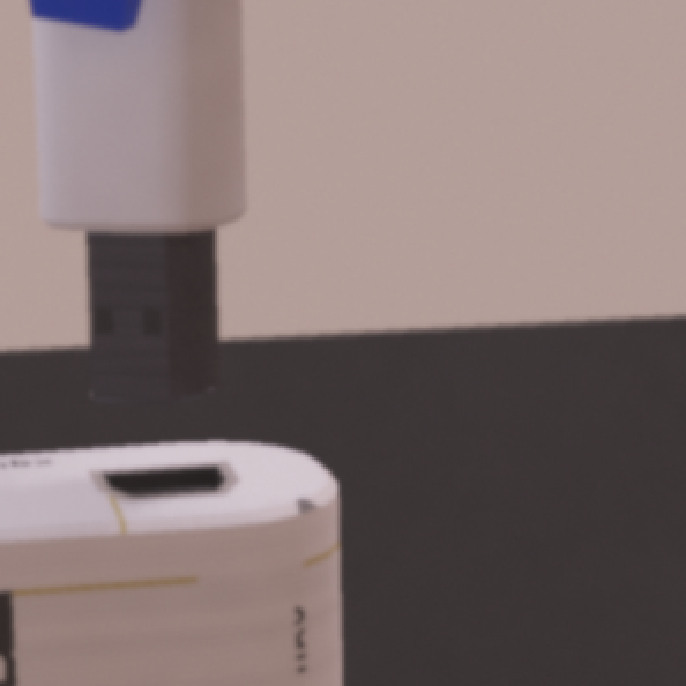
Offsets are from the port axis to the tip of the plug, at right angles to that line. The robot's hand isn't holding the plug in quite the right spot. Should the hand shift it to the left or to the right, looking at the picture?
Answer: It should shift it to the right.
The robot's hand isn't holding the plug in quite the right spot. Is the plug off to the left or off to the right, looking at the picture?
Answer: It's off to the left.
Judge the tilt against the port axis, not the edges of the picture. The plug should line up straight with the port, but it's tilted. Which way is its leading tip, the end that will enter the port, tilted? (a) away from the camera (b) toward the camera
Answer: b
